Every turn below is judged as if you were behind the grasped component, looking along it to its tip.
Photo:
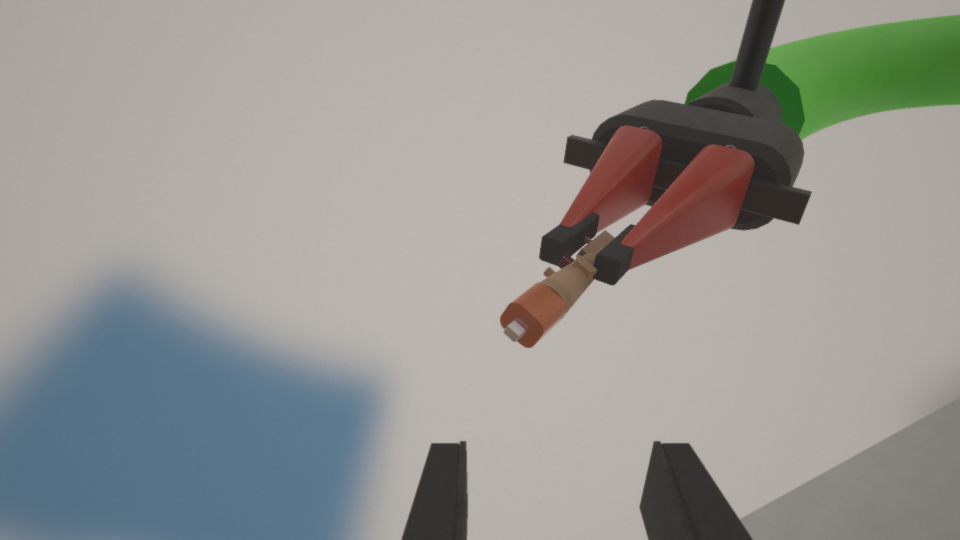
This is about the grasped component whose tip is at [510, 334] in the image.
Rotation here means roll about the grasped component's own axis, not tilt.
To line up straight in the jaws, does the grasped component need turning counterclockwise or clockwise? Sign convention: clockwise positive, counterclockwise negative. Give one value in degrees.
24
